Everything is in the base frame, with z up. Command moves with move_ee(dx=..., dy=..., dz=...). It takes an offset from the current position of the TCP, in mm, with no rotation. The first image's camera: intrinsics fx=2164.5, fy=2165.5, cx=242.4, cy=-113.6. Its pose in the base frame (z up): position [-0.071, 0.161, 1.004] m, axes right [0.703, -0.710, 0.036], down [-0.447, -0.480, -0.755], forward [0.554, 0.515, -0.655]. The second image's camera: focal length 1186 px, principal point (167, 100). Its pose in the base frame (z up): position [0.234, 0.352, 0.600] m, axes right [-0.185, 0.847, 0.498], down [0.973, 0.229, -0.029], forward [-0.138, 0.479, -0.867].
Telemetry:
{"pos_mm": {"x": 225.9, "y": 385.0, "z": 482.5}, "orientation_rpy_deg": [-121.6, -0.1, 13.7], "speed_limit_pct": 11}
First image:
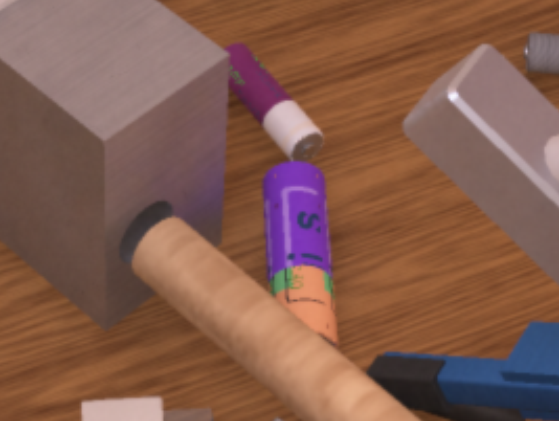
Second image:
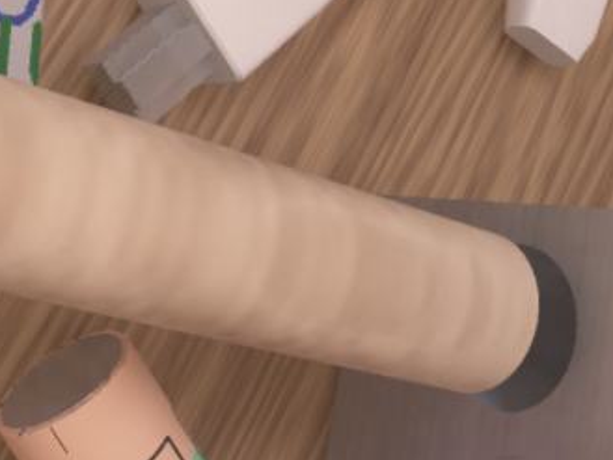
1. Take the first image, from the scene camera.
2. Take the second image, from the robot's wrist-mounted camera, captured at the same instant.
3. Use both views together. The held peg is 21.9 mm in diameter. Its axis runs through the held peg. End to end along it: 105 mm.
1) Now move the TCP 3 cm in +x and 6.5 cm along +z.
move_ee(dx=30.0, dy=0.0, dz=65.0)
